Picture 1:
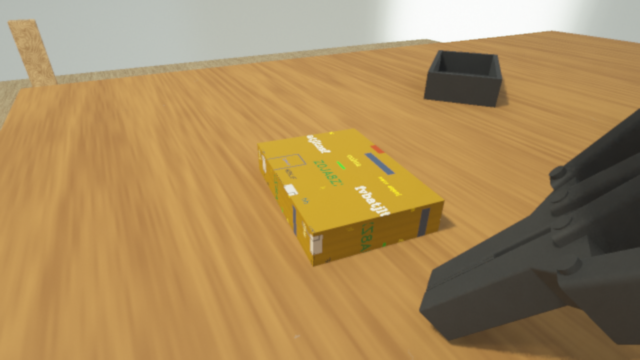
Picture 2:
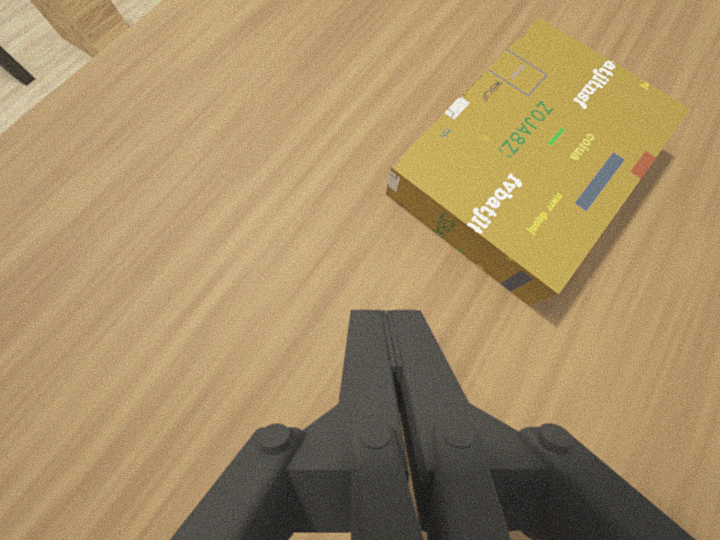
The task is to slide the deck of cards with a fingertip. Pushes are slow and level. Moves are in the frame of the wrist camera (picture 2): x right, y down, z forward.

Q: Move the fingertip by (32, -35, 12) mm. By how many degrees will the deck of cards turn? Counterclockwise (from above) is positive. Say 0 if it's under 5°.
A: 0
